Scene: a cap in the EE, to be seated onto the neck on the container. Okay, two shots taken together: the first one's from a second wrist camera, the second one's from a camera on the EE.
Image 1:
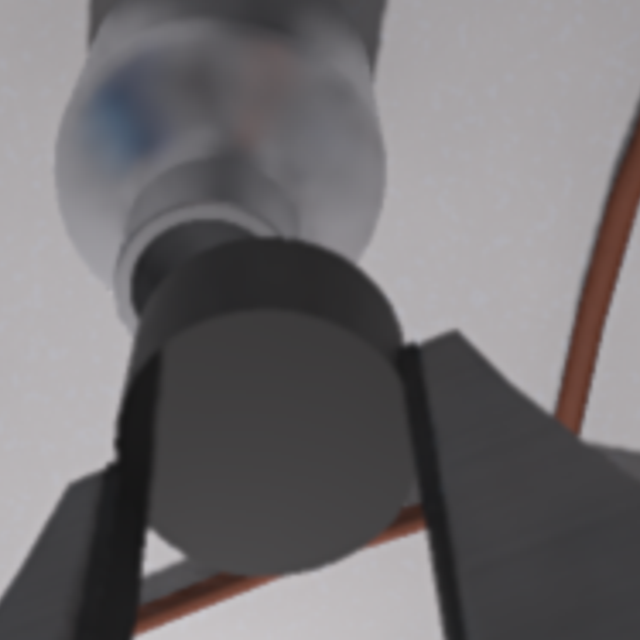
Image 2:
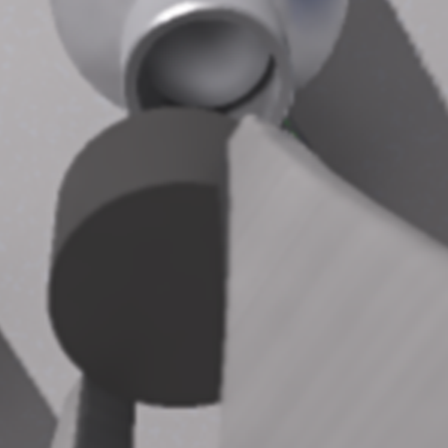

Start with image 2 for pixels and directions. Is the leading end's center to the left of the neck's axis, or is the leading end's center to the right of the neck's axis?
Left

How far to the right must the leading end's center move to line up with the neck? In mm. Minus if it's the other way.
3.6

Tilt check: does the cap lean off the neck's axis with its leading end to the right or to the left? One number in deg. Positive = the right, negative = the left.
-1

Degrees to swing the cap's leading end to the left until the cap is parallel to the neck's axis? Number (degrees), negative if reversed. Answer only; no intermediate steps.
-1

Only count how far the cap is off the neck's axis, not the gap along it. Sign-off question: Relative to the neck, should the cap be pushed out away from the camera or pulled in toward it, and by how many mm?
In toward the camera, 4.7 mm

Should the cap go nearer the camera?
Yes
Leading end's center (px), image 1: [269, 362]
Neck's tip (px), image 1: [208, 292]
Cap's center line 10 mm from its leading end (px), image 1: [267, 423]
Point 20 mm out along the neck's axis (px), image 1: [197, 398]
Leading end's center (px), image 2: [177, 215]
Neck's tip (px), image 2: [207, 86]
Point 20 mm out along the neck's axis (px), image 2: [216, 178]
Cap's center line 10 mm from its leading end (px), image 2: [180, 275]
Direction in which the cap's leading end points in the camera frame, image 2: [-0.03, -0.48, 0.88]
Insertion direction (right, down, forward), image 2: [-0.01, -0.47, 0.88]
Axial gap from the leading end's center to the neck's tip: 17.6 mm
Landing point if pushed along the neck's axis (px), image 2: [174, 131]
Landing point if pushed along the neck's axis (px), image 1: [270, 271]

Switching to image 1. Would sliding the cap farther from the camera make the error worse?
No
